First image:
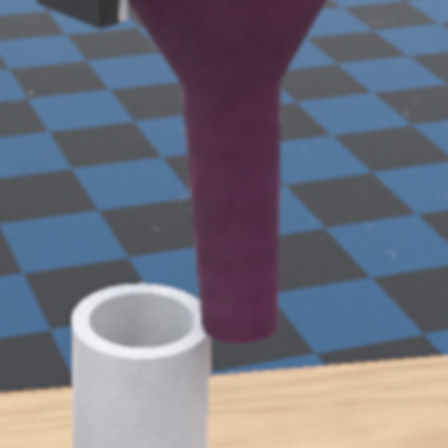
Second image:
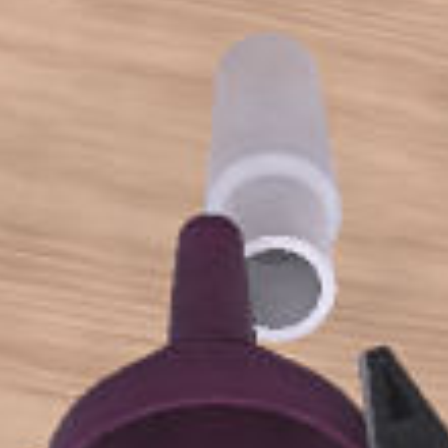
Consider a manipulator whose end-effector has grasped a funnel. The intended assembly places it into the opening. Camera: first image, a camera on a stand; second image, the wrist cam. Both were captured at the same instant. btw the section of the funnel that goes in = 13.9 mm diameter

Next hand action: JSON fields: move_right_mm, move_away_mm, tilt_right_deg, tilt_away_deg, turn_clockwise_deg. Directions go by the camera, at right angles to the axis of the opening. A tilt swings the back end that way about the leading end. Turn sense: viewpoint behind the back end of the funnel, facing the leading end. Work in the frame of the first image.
{"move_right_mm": -14.4, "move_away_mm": 5.2, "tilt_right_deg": 4, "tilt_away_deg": -3, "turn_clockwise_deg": 0}
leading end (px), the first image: [239, 324]
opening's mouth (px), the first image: [141, 319]
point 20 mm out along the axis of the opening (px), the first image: [142, 196]
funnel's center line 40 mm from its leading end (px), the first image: [230, 58]
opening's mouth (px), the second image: [275, 289]
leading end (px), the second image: [210, 242]
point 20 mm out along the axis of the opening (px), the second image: [278, 347]
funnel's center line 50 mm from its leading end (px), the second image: [212, 425]
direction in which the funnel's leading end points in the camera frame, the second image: [-0.03, -0.46, 0.89]
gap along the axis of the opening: 0.3 cm
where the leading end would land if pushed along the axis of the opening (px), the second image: [210, 235]
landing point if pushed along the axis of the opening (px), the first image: [239, 341]
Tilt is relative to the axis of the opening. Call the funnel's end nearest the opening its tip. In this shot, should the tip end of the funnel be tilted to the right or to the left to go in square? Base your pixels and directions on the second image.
It should be tilted to the right.
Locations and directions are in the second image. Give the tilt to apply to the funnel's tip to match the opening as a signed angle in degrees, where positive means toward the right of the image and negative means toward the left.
+2°
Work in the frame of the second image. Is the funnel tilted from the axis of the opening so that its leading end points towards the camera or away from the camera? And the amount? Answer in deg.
towards, 4°
